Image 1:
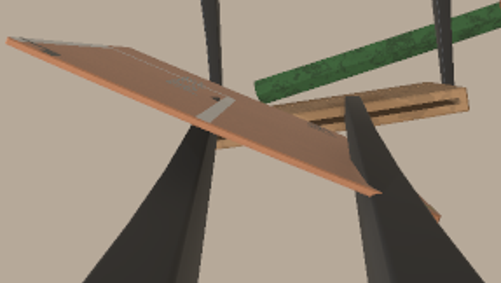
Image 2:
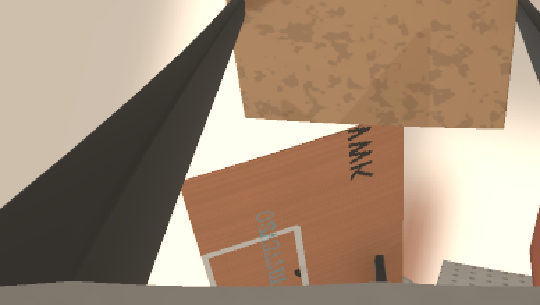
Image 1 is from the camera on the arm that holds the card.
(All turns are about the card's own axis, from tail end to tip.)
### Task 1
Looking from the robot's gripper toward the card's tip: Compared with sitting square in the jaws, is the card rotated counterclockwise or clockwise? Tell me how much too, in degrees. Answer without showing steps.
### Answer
23° clockwise
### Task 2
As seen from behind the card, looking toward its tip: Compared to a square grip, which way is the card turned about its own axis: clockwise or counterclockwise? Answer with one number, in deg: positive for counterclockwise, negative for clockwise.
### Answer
-23
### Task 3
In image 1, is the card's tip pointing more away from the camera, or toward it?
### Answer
away
